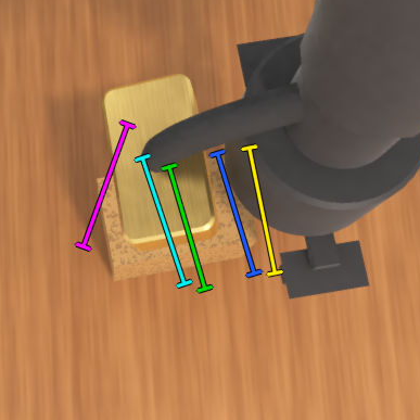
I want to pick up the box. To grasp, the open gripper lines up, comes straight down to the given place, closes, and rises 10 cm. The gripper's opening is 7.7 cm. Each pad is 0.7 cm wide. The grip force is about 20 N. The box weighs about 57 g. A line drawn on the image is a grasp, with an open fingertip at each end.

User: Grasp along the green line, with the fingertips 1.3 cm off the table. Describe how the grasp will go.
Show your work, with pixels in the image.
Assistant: Open fingertips: (169, 166) and (204, 288)
Way in: clear.
The fingers overlap it by 4.4 cm from their tips.
Width at the pads: 4.9 cm
Once gripped, the pads press on it about 5° from head-on.
Weight: about 57 g
Center of mass: (173, 220), 0.9 cm horizontally from the middle of where it's gripped
The pads can hold that.
Answer: It's held firmly, and lifts cleanly.
